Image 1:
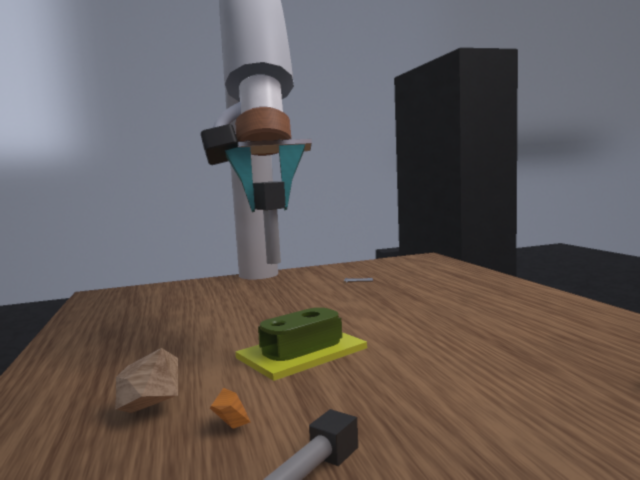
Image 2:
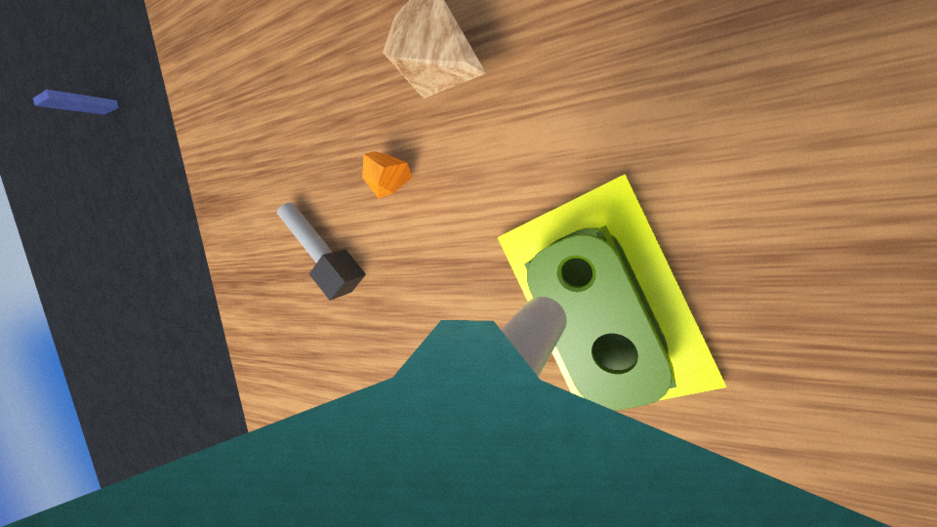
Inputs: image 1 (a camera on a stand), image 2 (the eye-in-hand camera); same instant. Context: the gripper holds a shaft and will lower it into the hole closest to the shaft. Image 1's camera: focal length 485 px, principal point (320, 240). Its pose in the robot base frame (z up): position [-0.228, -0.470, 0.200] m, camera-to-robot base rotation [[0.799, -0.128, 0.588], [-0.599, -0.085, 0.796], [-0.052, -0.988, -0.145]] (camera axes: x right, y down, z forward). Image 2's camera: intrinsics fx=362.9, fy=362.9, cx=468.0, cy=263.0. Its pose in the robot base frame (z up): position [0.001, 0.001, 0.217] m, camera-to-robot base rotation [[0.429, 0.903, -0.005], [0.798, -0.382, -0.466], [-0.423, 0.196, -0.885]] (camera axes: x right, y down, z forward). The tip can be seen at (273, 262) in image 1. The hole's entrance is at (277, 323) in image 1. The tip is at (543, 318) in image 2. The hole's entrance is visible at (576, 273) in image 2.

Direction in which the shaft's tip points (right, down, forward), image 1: [0.05, 0.99, 0.15]
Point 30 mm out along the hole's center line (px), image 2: (564, 289)
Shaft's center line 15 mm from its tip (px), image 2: (530, 335)
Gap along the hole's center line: 65 mm
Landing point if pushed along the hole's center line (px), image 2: (575, 273)
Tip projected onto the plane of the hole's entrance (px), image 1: (277, 323)
